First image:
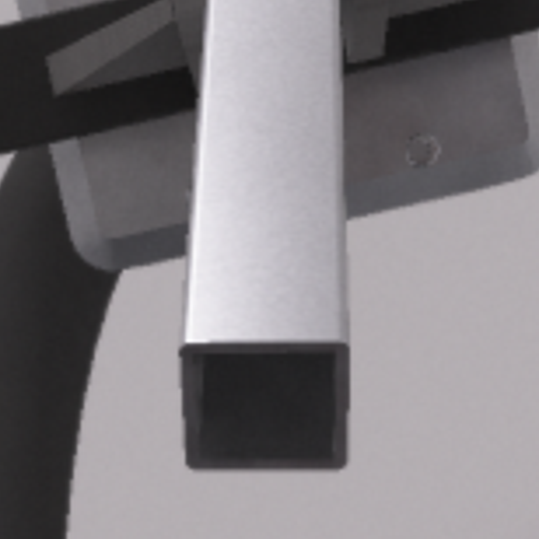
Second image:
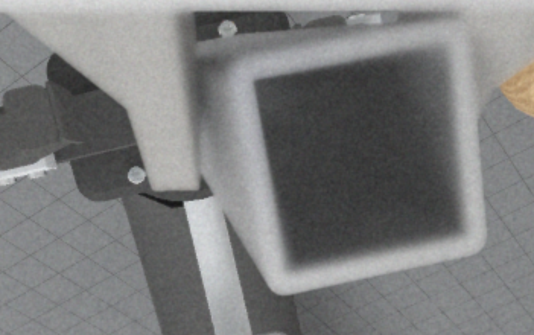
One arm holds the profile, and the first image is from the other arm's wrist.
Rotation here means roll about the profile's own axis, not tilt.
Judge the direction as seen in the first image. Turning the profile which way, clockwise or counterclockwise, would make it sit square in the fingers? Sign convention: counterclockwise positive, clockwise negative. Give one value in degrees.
10
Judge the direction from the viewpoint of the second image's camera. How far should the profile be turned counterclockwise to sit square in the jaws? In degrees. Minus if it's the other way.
-10
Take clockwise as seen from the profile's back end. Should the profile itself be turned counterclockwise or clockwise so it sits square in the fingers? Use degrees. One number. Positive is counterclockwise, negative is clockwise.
-10
